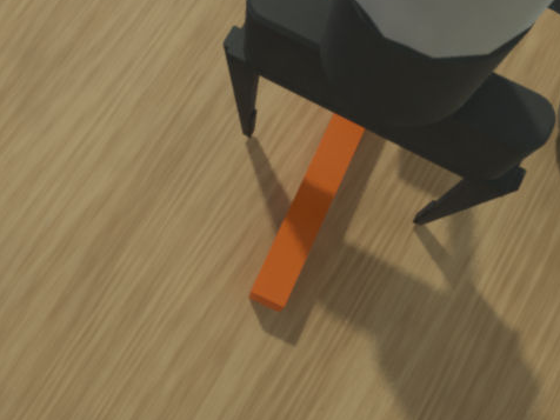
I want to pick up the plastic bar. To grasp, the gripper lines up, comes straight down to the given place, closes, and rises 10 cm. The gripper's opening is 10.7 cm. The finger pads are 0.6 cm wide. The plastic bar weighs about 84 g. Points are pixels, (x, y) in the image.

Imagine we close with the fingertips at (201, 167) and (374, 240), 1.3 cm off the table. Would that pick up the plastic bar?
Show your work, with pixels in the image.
Way in: clear.
The fingers overlap it by 1.6 cm from their tips.
Width at the pads: 1.9 cm
Once gripped, the pads press on it about 5° from head-on.
Weight: about 84 g
Center of mass: (325, 172), 2.6 cm horizontally from the middle of where it's gripped
The pads can hold that.
Answer: Yes
